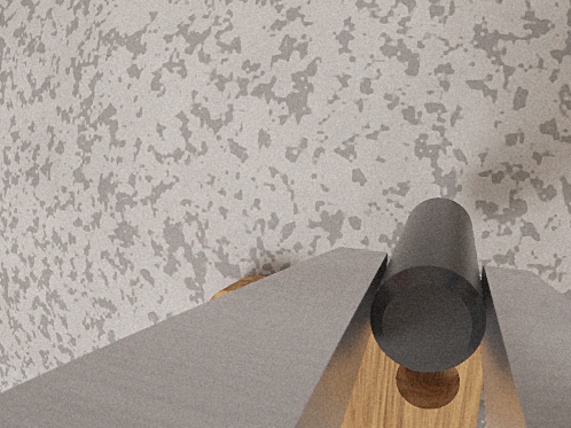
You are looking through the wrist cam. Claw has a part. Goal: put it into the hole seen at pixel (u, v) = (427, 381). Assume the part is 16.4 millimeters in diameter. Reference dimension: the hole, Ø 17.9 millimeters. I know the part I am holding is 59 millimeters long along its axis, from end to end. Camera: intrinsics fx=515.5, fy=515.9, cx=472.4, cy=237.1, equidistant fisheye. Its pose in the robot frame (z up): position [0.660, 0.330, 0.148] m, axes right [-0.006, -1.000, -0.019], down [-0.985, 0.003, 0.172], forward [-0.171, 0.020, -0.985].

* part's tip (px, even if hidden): [439, 229]
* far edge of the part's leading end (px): [432, 252]
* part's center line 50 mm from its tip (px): [429, 303]
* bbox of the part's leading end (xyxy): [414, 204, 464, 253]
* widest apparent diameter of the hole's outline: 64 px
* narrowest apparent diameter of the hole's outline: 57 px
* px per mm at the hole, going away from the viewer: 3.2
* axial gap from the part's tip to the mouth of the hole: 4.6 mm
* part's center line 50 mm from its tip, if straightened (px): [411, 280]
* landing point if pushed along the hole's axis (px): [440, 226]
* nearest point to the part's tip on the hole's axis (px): [425, 388]
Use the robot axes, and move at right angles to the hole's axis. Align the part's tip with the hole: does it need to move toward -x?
yes
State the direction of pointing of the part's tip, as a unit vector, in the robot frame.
[0.07, 0.05, -1.00]
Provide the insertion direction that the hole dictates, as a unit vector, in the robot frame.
[0.00, 0.00, -1.00]
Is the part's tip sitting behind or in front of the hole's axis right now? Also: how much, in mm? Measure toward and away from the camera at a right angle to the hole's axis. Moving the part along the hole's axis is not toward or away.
in front, 42.5 mm
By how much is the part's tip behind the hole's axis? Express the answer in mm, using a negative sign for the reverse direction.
-42.5
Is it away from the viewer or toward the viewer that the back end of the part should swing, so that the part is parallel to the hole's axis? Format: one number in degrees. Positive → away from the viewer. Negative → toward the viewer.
-3
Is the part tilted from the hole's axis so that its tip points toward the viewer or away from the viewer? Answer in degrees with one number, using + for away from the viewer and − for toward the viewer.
-3
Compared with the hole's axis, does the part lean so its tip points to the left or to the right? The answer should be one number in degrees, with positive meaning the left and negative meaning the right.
4
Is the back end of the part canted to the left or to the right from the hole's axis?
right
